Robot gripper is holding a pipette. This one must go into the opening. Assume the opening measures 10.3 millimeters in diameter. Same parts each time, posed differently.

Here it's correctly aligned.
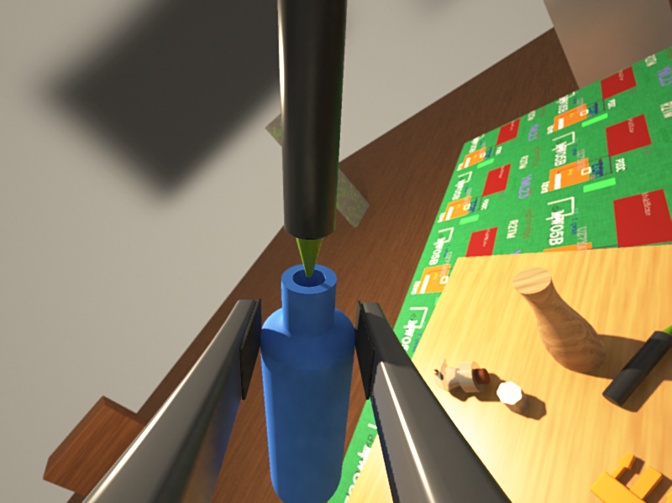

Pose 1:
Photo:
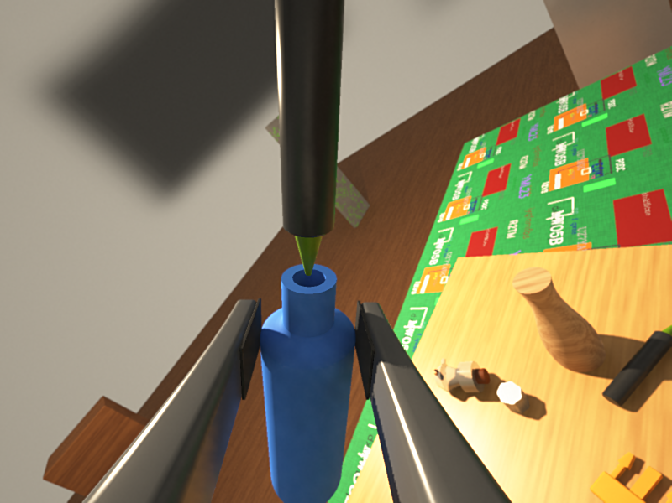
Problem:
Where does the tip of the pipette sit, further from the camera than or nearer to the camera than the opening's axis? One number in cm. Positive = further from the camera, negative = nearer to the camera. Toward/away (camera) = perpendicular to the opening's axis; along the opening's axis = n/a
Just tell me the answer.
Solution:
0.0
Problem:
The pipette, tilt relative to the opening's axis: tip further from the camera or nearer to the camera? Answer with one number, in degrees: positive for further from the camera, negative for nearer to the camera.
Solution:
0
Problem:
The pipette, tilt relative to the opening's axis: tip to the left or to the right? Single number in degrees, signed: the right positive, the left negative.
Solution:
0
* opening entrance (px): [309, 277]
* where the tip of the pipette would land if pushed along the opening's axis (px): [308, 278]

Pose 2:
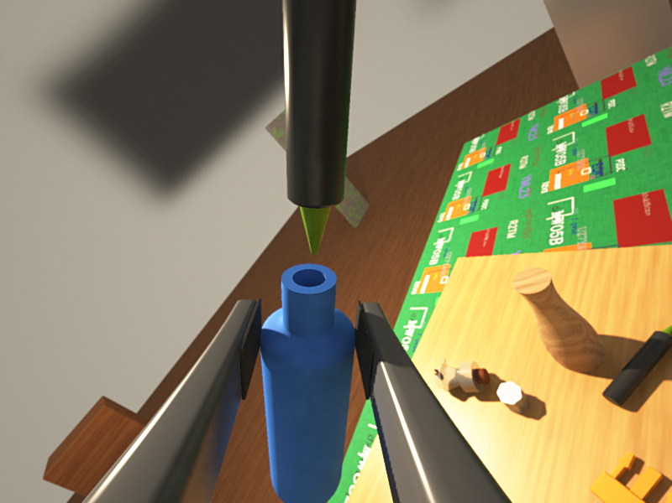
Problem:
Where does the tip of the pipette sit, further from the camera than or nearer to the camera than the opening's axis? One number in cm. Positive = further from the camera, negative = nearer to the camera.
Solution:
-0.4
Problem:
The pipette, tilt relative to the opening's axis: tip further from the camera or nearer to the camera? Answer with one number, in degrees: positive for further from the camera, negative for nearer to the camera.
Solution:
0
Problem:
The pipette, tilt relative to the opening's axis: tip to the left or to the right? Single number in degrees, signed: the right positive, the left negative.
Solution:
0
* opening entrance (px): [309, 277]
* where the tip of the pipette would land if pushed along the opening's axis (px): [313, 285]

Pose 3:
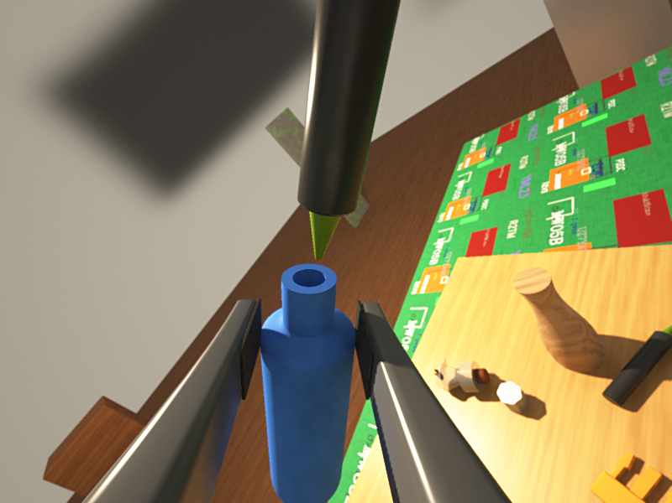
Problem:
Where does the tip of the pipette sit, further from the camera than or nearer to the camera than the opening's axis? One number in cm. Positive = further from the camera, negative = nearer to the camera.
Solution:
-0.9
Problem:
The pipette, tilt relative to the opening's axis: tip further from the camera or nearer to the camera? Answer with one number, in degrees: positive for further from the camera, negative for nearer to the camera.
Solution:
4
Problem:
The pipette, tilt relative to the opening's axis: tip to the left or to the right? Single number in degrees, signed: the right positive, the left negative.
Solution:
-6
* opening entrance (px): [309, 277]
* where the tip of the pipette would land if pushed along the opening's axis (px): [317, 294]

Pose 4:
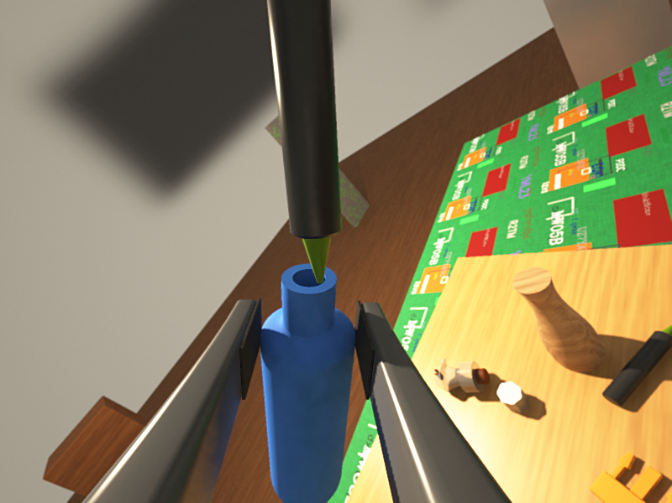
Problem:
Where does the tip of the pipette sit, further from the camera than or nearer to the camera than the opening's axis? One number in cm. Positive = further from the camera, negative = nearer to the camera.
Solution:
-0.4
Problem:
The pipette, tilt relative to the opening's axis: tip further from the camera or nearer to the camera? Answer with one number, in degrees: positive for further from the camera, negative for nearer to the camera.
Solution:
-9
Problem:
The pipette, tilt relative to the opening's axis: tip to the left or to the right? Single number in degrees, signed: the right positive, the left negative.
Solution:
5
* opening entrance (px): [309, 277]
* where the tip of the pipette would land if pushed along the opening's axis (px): [319, 284]
